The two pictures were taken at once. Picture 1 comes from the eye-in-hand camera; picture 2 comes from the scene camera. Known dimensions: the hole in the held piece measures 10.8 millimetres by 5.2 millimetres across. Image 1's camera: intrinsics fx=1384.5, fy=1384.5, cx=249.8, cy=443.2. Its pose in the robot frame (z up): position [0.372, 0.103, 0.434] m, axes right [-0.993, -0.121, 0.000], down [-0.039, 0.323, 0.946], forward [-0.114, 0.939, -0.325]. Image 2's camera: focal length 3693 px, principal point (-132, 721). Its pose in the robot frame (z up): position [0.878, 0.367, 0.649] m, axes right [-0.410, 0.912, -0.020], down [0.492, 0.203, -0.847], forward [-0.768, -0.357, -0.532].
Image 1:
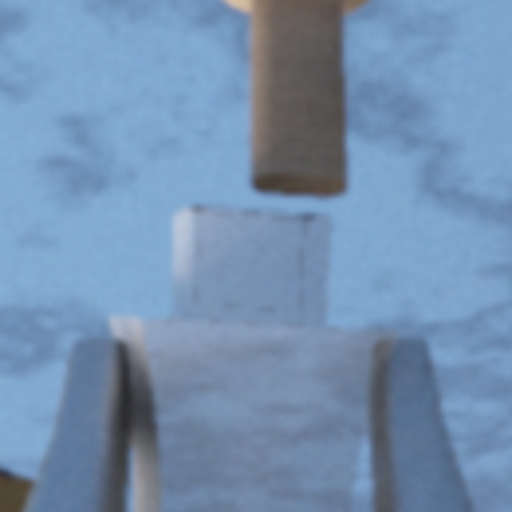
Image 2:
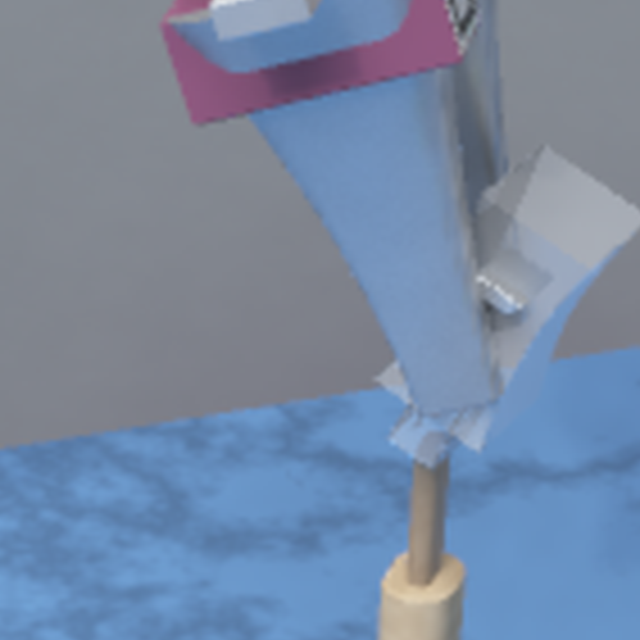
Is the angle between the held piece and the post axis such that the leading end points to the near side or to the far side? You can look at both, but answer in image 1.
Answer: near side
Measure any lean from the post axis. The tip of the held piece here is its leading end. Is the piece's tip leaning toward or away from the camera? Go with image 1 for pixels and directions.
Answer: It's leaning toward the camera.
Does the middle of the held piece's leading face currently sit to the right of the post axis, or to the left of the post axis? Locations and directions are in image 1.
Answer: left
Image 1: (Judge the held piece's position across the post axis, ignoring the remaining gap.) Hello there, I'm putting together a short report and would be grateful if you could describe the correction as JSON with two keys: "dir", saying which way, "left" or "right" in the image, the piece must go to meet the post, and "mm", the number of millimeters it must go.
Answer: {"dir": "right", "mm": 4.8}
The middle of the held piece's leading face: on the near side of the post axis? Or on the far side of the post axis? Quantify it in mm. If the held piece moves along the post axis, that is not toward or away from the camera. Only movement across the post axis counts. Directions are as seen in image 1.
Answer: near side, 0.5 mm
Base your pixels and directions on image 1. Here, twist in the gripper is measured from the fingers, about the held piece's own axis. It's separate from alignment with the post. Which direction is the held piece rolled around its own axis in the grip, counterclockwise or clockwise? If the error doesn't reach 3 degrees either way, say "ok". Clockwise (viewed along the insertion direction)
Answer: clockwise
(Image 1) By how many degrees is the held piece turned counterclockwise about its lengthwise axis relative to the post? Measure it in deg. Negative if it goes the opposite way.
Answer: -8
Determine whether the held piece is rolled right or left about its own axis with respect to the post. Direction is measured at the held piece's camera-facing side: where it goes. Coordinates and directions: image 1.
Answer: right
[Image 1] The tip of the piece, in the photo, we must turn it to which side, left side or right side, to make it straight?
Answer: left
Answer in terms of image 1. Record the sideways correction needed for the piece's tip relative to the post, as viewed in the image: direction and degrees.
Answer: Left, 3°
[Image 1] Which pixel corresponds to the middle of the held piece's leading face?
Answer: (252, 212)
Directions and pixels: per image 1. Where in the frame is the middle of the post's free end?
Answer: (299, 186)
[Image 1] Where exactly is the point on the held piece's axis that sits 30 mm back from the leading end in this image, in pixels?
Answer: (238, 508)
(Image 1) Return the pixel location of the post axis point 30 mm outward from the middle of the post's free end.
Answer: (303, 466)
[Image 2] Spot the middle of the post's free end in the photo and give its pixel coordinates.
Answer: (433, 444)
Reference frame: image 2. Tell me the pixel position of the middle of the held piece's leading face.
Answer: (426, 439)
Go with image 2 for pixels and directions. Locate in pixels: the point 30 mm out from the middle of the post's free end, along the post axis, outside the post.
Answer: (444, 277)
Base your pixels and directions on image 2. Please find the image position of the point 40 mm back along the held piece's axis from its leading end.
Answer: (541, 249)
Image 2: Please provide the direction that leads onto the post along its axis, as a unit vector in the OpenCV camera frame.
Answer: [0.02, 0.85, 0.53]
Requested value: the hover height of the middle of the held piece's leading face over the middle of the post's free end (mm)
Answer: 3.3 mm
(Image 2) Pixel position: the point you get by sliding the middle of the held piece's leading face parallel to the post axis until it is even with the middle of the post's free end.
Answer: (425, 457)
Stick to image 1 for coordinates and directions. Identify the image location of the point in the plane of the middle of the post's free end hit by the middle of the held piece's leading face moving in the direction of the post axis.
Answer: (252, 184)
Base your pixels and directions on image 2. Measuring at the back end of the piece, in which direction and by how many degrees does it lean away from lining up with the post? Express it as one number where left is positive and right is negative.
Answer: -23°
